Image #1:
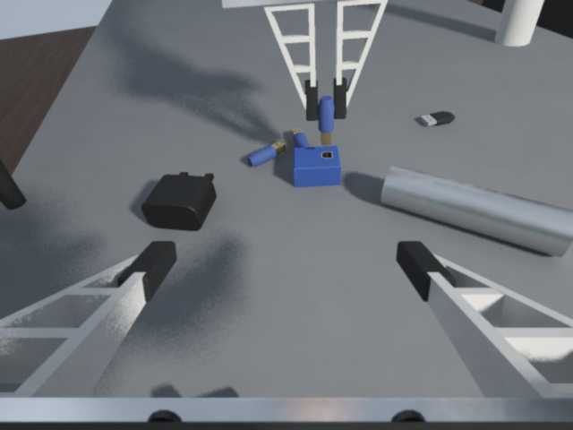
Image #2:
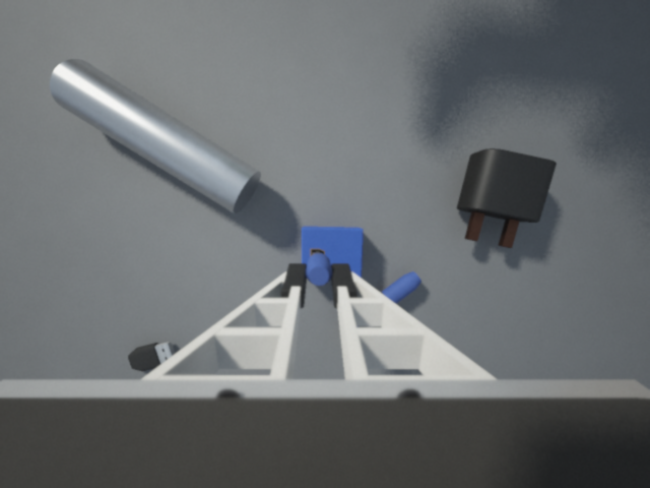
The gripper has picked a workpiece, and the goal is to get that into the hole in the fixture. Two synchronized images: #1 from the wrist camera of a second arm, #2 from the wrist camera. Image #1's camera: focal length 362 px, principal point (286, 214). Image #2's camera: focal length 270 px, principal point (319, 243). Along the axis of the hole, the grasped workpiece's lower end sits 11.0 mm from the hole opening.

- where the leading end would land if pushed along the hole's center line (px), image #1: (326, 154)
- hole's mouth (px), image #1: (326, 154)
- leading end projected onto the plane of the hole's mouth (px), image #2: (318, 256)
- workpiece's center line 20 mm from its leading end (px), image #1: (326, 119)
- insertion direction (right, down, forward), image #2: [-0.01, -0.12, 0.99]
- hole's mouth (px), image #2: (317, 256)
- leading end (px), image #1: (325, 142)
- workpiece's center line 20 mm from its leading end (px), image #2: (319, 267)
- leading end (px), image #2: (319, 259)
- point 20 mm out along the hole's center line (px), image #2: (317, 262)
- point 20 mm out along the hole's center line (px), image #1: (326, 132)
